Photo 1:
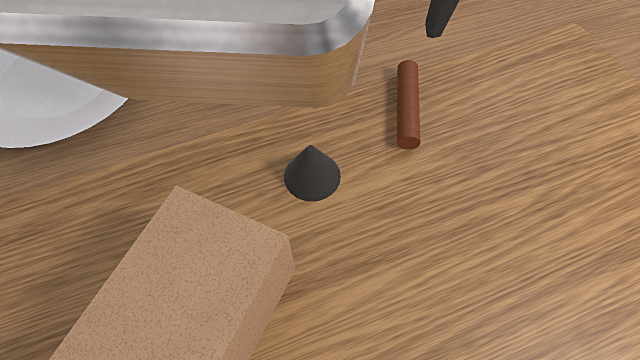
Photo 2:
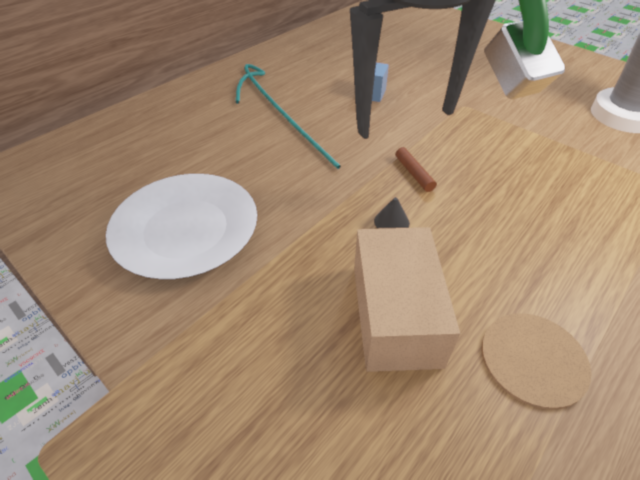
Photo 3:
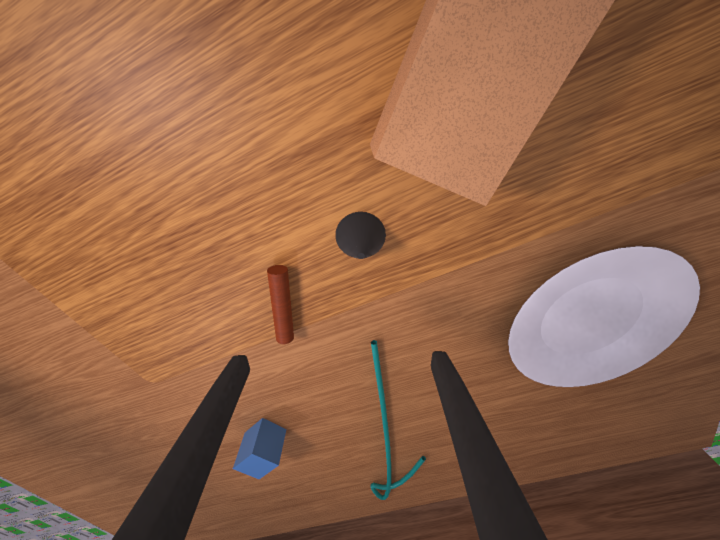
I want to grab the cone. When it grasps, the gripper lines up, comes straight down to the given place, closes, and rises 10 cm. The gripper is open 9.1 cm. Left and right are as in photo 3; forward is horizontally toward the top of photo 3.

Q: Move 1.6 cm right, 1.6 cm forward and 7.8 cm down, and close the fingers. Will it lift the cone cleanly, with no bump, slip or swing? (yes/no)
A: no
